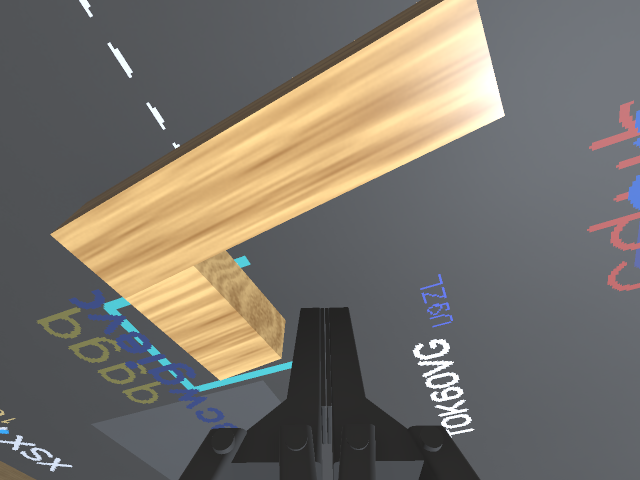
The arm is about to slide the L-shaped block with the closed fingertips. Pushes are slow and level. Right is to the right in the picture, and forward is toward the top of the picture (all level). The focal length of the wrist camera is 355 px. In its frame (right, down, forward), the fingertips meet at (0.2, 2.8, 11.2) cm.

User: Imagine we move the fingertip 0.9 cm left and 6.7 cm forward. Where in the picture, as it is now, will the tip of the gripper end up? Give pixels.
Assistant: (283, 107)

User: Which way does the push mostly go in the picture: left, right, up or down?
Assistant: up

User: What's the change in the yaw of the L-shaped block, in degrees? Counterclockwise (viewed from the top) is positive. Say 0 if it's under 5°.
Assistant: 21
